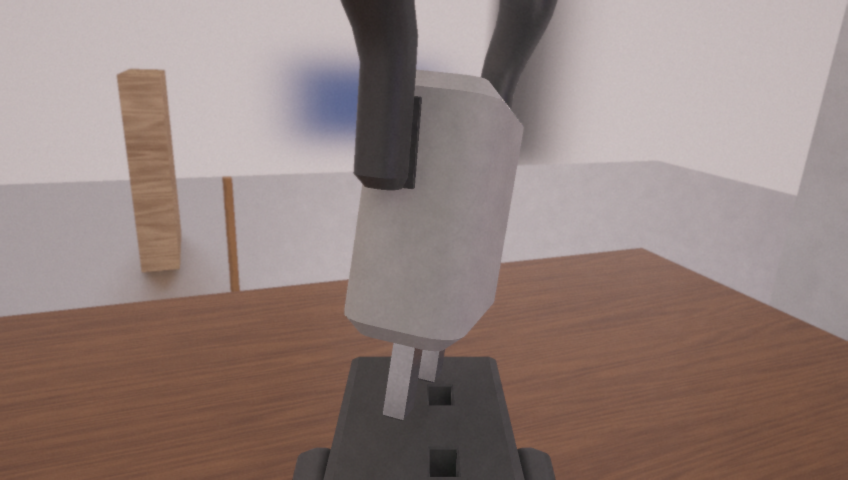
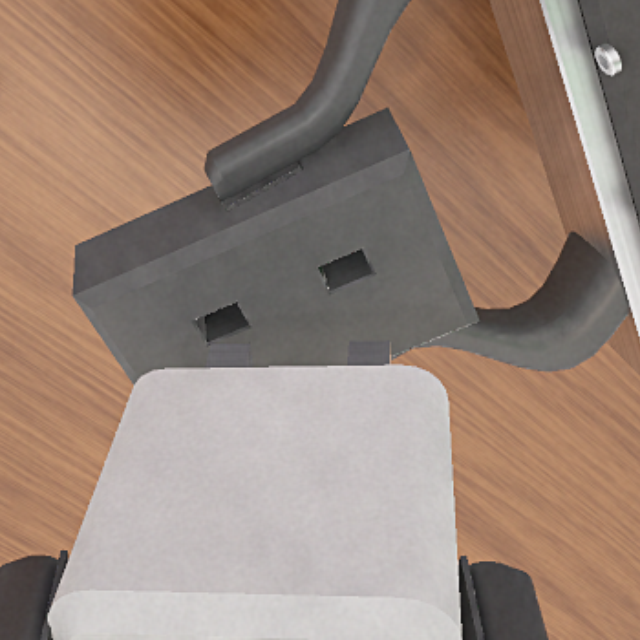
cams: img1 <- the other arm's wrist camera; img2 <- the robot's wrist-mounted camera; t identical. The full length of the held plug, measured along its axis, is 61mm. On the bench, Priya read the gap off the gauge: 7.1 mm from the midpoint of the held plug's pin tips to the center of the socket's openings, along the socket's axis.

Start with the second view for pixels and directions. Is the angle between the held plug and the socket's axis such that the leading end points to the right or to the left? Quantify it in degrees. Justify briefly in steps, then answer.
Leading end at [300, 350]
50 mm back along its center line: [261, 606]
If it were straight, that would be at [366, 624]
The difference has a component of 97.2 px to the left
At about 8.57 px/mm, that's 97.2 / 8.57 = 11.3 mm
Its rear end leans asin(11.3 / 50) = 13° that way, so its leading end points to the right
Final answer: Right, 13 deg
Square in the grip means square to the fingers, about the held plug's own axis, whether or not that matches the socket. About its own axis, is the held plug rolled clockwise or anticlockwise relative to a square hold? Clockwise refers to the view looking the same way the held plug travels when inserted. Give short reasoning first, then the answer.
Across its leading end, its midline runs from [213, 352] to [390, 349]
Square in the fingers, that would run from [212, 343] to [390, 358]
So it's rolled about 7° anticlockwise
Final answer: Anticlockwise
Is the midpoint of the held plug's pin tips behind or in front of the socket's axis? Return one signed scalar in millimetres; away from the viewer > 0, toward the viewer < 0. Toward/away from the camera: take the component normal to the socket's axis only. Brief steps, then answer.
The second view: leading end at [300, 350], socket at [283, 298]
The first view: leading end at [415, 393], socket at [441, 424]
Let g be the gap along the axis, d the offset away from the second view's camera, and s the offset to the right in the second view
s ≈ 0.7 mm
In the second view it looks 8.7 mm out along the axis: 0.61 g + 0.79 d = 8.7
In the first view it looks -5.6 mm across the axis (right is positive): -0.99 d - 0.17 s = -5.6
Solving: g = 7.1 mm, d = 5.5 mm
Final answer: +5.5
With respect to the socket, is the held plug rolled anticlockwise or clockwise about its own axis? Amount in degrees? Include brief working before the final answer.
Across its leading end, its midline runs from [213, 352] to [390, 349]
Matched to the socket, that would run from [220, 372] to [385, 327]
So it's rolled about 17° clockwise
Final answer: Clockwise, 17 deg
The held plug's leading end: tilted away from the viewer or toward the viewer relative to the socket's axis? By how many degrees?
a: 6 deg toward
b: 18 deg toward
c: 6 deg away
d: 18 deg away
c
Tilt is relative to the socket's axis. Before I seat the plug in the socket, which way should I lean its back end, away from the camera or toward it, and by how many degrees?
Away from the camera, by 6 degrees.
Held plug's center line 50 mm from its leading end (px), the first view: [453, 150]
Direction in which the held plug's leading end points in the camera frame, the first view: [-0.15, 0.98, 0.11]
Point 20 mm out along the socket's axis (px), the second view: [302, 380]
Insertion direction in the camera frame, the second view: [-0.11, -0.52, 0.85]
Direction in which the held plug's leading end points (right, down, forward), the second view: [0.14, -0.46, 0.88]
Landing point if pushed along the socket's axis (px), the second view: [294, 323]
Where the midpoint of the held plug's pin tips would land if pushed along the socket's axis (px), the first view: [415, 423]
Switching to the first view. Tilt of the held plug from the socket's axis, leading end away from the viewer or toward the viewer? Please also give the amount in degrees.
Toward, 12 deg
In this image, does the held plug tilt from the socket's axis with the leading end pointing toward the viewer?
Yes
